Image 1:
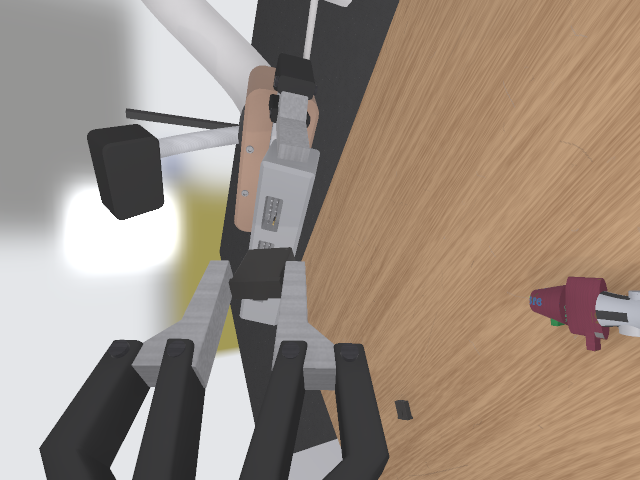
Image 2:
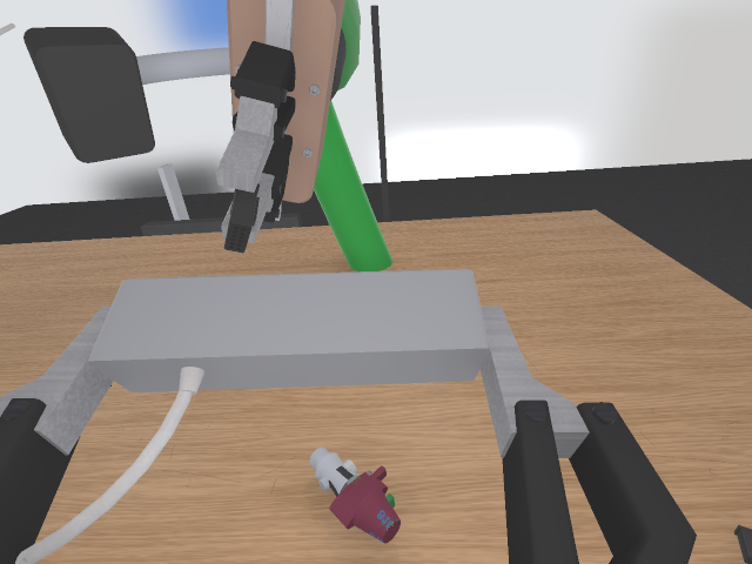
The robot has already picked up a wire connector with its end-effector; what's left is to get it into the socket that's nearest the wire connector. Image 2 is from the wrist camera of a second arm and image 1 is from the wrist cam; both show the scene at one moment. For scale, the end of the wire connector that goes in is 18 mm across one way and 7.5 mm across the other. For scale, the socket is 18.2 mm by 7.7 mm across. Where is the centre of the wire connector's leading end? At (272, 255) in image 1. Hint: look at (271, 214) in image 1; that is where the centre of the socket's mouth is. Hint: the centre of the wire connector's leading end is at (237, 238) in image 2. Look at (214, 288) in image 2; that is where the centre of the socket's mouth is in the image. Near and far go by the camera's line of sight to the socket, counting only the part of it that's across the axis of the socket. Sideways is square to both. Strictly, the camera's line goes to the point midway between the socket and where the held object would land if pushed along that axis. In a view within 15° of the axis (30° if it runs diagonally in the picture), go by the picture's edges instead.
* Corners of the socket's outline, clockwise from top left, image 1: (266, 195), (283, 199), (277, 232), (260, 228)
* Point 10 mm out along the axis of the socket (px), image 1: (267, 227)
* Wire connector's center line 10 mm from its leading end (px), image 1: (264, 272)
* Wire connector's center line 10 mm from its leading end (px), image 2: (241, 217)
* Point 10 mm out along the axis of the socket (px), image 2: (220, 263)
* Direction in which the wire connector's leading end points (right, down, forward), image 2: [0.04, 0.87, -0.50]
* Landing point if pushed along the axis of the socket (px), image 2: (223, 298)
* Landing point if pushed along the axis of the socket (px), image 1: (283, 219)

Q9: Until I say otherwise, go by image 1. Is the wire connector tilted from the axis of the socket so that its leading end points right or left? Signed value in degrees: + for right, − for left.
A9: +6

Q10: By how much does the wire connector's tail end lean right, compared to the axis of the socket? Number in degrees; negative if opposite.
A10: -6

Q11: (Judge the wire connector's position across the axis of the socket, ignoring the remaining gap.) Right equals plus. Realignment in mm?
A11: -5.5 mm

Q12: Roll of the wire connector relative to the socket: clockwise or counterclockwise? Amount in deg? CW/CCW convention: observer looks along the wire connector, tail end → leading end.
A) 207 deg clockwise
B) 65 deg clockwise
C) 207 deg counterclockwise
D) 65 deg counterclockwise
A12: B

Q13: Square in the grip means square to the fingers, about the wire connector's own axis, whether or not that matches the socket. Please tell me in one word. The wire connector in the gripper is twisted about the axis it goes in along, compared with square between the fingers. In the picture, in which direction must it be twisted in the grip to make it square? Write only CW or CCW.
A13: CW
